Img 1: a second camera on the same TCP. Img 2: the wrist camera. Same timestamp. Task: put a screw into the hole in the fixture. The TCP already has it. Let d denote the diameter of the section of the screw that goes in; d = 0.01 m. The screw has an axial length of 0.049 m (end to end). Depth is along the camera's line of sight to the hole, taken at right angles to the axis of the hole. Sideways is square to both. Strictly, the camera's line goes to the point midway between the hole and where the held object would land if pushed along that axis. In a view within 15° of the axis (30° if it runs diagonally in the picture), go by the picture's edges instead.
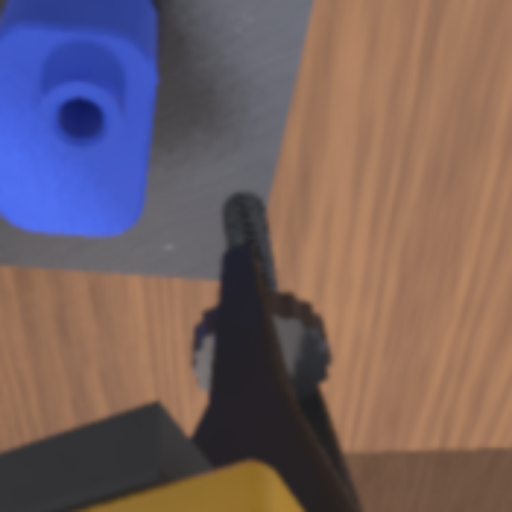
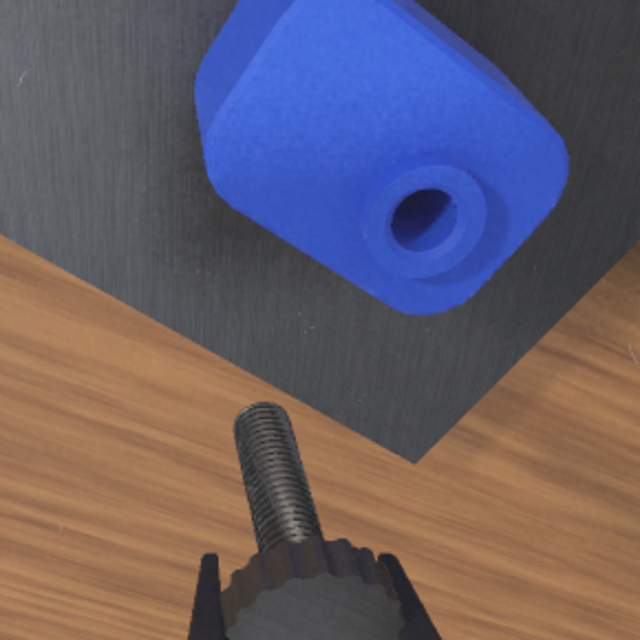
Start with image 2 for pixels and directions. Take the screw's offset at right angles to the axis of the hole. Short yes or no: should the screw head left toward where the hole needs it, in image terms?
No

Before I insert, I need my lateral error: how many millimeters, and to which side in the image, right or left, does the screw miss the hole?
36 mm, left

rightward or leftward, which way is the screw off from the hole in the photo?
leftward

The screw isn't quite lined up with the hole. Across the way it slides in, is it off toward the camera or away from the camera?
away

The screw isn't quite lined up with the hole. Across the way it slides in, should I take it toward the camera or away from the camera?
toward

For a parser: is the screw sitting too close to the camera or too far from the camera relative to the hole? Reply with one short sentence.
It is too far from the camera.

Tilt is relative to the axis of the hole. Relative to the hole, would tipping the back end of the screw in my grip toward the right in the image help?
No

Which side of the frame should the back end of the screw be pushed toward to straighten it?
Left

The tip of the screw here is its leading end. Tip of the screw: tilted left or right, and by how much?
Left by 2°
